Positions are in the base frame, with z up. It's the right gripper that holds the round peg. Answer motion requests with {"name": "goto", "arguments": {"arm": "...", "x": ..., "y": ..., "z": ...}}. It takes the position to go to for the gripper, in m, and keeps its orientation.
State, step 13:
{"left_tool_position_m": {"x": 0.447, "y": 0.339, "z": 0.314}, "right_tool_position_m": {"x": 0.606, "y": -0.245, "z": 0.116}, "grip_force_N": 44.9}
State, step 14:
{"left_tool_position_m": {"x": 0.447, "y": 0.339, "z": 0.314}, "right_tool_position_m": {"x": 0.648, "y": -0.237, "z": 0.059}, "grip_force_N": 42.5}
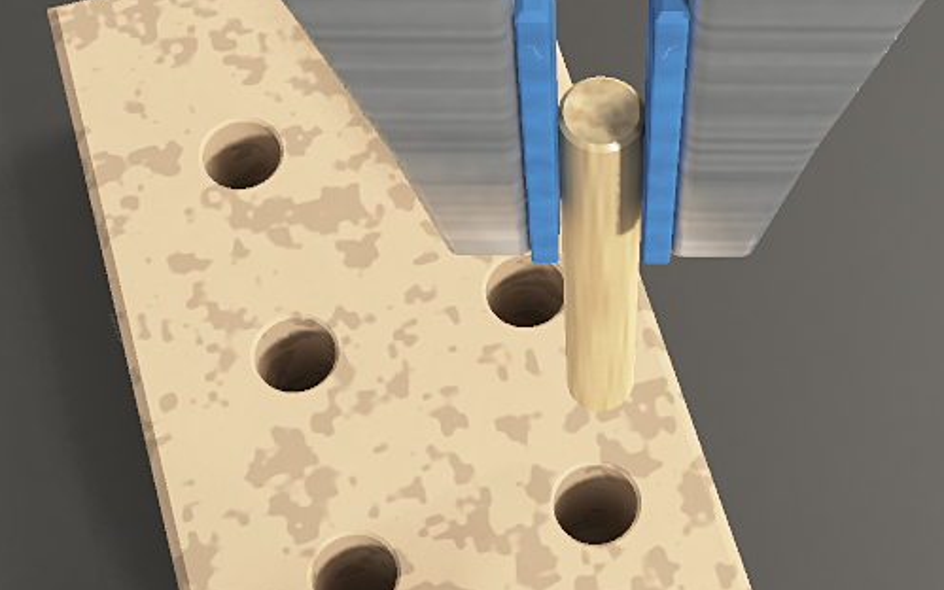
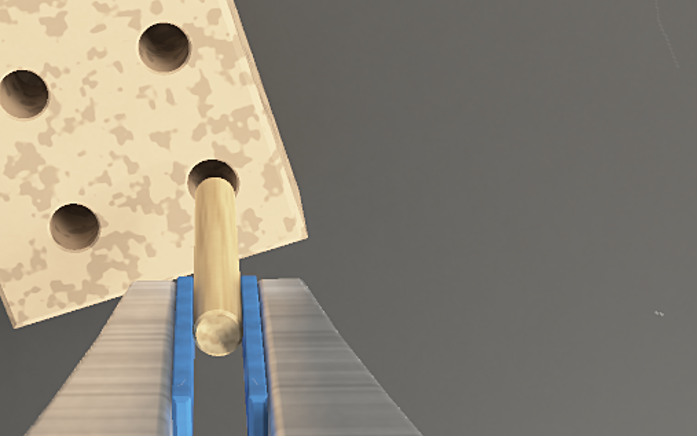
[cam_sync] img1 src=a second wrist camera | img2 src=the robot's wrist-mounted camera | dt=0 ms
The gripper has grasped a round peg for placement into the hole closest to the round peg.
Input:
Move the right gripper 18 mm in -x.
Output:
{"name": "goto", "arguments": {"arm": "right", "x": 0.630, "y": -0.237, "z": 0.059}}
